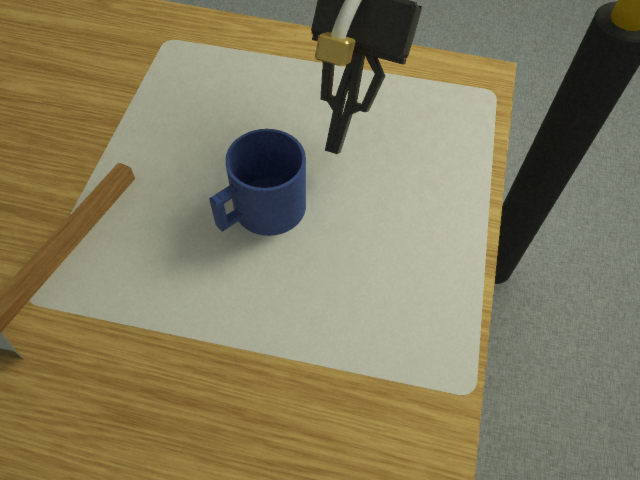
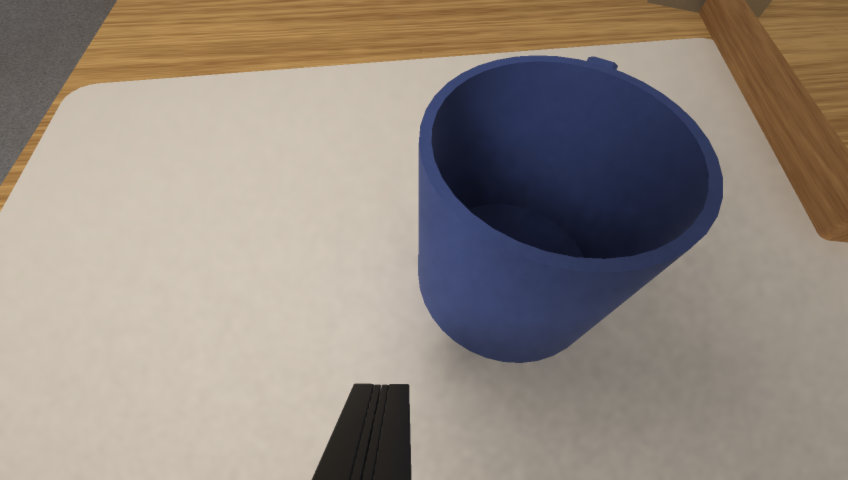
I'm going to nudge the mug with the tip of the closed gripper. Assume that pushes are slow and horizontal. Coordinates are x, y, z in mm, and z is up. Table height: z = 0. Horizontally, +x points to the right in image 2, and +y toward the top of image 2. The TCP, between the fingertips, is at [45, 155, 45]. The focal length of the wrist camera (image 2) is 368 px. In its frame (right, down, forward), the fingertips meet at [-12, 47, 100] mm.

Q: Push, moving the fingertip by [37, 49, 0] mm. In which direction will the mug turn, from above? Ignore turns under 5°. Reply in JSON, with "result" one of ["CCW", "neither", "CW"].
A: {"result": "neither"}
